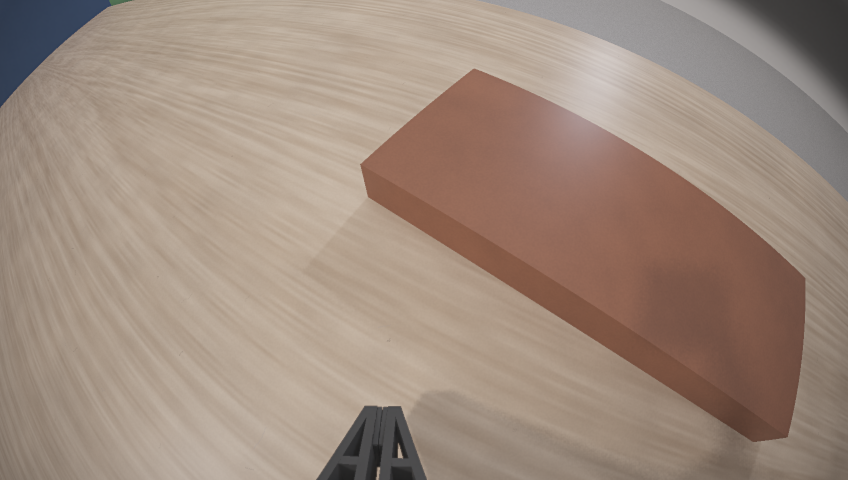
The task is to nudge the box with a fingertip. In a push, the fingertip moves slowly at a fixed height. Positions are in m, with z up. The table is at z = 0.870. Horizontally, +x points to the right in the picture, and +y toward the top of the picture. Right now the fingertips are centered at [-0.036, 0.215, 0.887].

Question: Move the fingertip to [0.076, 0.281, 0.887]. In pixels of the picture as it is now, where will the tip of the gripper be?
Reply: [660, 225]

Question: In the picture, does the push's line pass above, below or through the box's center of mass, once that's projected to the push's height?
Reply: Through it

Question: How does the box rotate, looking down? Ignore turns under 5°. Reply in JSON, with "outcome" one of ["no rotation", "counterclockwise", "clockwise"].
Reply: {"outcome": "no rotation"}
